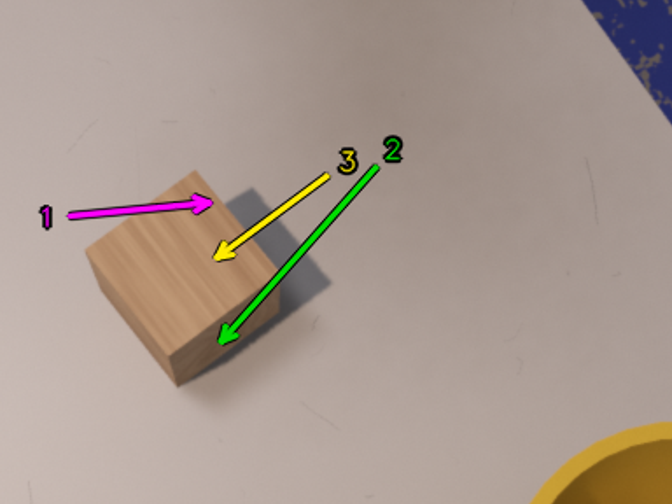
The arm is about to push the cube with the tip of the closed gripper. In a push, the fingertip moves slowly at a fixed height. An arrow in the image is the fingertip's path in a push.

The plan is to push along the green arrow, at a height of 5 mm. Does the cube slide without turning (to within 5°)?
No
